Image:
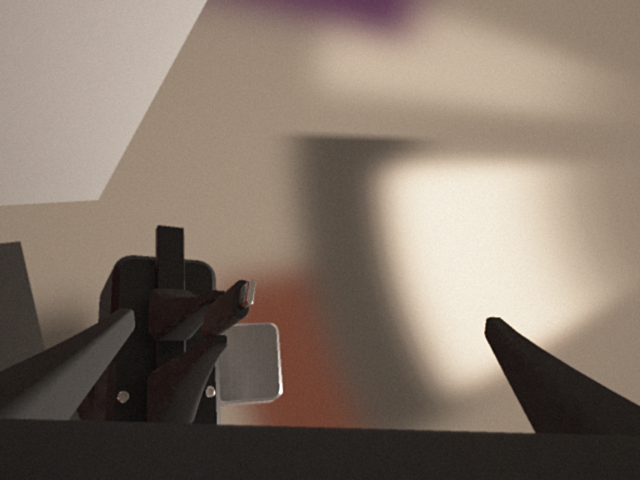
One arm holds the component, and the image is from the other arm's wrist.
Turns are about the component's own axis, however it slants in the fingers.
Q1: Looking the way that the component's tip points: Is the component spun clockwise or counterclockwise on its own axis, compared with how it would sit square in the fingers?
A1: counterclockwise
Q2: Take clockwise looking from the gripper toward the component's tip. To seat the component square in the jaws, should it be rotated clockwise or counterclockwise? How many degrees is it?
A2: clockwise, 12°
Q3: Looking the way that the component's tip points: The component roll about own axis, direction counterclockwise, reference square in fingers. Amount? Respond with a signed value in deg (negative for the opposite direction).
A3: 12
